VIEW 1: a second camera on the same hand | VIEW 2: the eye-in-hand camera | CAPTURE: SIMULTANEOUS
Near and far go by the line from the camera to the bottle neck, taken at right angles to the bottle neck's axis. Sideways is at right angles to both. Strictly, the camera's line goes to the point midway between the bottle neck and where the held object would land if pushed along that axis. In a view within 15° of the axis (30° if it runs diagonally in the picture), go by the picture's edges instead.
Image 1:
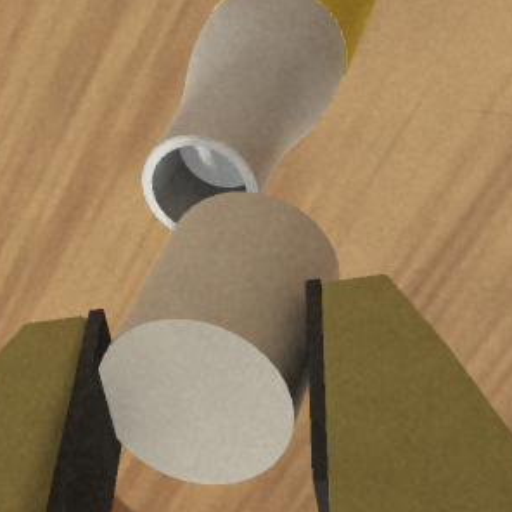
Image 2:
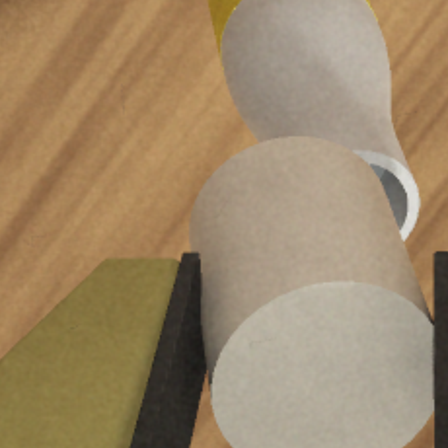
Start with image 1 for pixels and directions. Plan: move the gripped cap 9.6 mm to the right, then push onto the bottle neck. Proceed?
No. That move goes the wrong way. Shift the gripped cap 9.6 mm to the left. Then guide it straight on.

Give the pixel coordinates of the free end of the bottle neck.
(198, 189)

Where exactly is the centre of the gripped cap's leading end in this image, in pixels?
(253, 267)

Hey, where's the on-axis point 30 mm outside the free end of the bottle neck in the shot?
(120, 333)

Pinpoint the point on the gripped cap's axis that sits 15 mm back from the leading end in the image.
(220, 344)

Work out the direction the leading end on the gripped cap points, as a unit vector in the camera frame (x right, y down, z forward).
[0.22, -0.49, 0.84]

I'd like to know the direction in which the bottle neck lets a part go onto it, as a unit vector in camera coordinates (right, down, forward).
[0.22, -0.49, 0.84]

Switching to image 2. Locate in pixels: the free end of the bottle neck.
(354, 210)

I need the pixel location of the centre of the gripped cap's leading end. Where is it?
(289, 224)

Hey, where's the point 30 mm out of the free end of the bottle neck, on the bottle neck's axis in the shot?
(412, 386)

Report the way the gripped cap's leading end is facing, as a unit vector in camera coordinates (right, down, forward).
[-0.19, -0.35, 0.92]

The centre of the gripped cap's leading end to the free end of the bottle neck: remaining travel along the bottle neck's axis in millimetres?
9.4 mm

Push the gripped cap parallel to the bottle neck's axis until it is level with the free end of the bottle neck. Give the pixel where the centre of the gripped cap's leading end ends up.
(277, 176)

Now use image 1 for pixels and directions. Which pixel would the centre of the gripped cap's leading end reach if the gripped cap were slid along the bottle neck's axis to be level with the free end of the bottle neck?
(271, 226)
